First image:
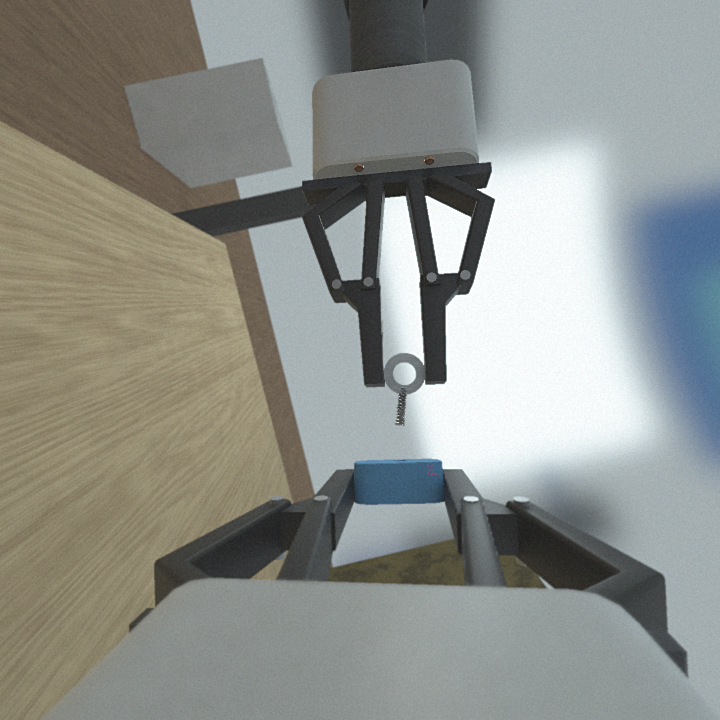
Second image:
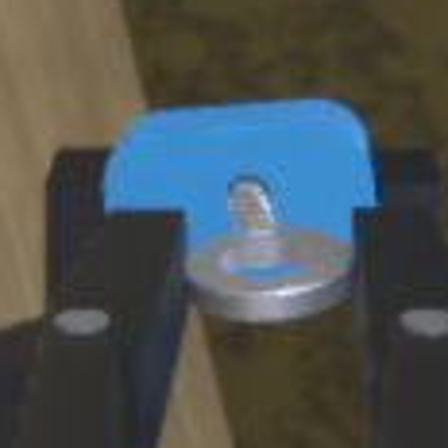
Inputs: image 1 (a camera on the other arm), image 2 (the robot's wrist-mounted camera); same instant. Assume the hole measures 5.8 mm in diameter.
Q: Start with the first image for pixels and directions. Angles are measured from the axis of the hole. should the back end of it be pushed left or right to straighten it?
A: left
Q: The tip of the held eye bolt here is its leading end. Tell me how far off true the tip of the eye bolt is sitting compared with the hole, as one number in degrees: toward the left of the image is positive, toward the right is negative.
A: 8°
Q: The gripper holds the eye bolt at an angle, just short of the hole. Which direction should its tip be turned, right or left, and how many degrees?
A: Right, 8 degrees
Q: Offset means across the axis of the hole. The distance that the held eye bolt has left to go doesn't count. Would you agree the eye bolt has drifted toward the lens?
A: No
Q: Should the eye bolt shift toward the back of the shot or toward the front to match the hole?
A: Toward the front
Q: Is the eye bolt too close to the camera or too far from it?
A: Too far
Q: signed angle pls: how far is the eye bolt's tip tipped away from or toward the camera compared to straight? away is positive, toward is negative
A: +5°
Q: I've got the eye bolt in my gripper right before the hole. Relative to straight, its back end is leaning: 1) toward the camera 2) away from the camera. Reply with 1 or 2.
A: 1
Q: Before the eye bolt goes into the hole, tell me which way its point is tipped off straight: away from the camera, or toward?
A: Away
